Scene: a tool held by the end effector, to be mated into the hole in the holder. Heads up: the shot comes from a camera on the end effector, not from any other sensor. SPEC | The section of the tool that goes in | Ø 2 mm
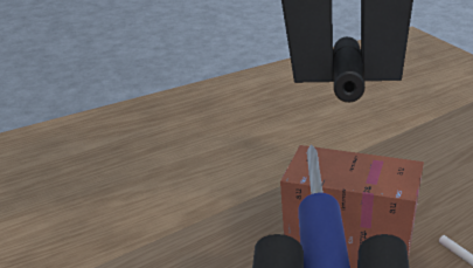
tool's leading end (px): (311, 145)
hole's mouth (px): (349, 88)
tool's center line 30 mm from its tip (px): (322, 238)
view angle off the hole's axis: 22°
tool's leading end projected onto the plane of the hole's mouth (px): (313, 108)
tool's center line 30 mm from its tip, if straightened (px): (305, 238)
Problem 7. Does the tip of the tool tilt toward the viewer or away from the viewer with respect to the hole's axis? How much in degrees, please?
0°
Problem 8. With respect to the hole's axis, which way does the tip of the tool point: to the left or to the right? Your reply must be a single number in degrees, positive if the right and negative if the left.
-5
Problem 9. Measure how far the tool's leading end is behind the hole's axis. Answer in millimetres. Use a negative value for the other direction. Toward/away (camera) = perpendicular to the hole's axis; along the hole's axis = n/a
4.5
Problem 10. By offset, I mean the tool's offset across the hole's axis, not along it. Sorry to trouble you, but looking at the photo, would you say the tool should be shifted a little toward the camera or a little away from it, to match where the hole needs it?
toward
